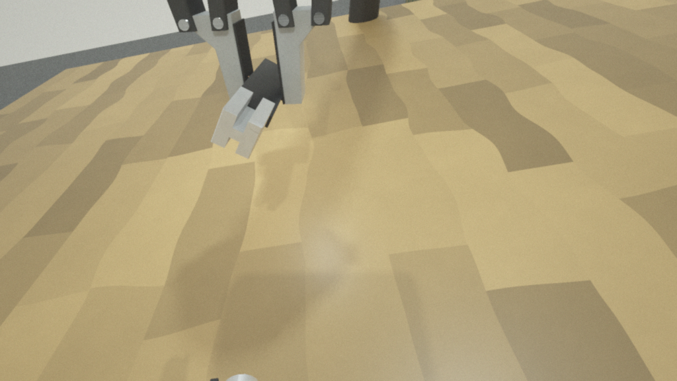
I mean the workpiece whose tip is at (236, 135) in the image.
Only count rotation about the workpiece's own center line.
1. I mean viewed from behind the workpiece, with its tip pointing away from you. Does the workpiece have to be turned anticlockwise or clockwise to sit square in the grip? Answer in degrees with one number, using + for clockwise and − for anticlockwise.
31

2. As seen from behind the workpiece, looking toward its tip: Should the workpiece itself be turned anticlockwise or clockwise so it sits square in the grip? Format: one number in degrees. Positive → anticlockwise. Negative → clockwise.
-31

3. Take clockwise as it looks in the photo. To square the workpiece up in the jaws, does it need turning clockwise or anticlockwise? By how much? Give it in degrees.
31° anticlockwise

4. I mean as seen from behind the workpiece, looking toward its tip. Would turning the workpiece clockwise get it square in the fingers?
Yes
